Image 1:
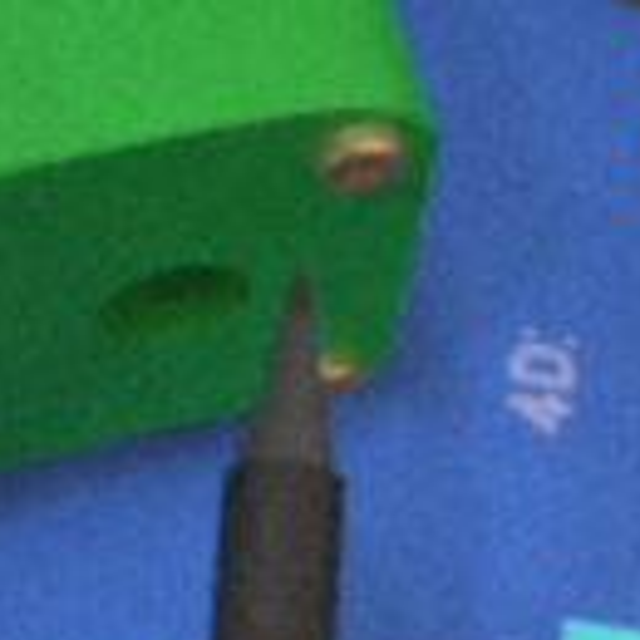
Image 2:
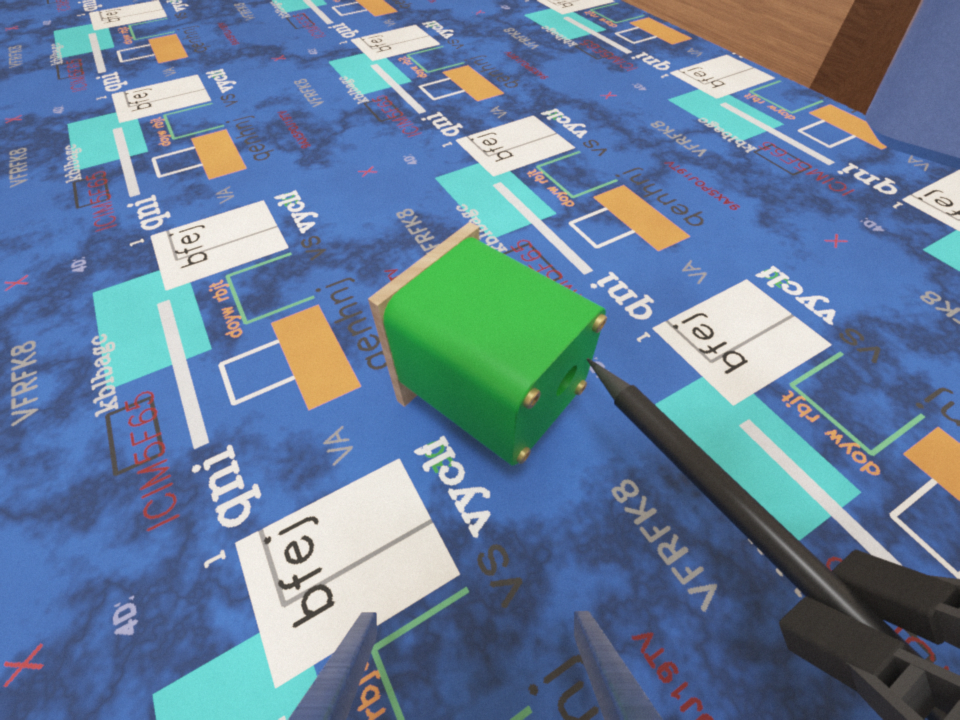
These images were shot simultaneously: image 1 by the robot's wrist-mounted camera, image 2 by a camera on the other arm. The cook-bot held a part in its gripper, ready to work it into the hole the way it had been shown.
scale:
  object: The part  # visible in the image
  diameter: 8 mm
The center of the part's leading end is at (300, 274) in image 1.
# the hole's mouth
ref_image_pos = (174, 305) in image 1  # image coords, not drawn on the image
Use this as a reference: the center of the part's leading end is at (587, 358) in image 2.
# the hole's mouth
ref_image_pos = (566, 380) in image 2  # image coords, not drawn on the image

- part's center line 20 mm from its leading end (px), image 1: (280, 535)
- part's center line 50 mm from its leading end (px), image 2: (718, 486)
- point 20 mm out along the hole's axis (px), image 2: (624, 416)
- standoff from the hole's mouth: 1 mm
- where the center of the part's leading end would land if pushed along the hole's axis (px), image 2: (583, 356)
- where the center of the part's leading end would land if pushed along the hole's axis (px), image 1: (295, 257)
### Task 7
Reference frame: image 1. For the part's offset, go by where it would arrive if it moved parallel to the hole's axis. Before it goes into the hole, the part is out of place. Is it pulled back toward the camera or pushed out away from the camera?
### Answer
Pulled back
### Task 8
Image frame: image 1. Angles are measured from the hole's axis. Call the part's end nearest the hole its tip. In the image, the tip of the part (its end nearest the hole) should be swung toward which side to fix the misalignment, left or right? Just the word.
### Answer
left
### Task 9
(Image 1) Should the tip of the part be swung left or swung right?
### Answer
It should be swung left.
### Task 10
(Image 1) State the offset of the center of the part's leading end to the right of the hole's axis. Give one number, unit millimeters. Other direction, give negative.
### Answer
+9
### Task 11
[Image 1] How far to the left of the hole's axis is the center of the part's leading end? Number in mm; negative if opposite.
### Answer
-9
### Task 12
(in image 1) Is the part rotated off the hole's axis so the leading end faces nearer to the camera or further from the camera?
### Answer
further
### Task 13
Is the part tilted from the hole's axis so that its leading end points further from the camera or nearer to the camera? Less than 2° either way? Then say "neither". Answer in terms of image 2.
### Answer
further
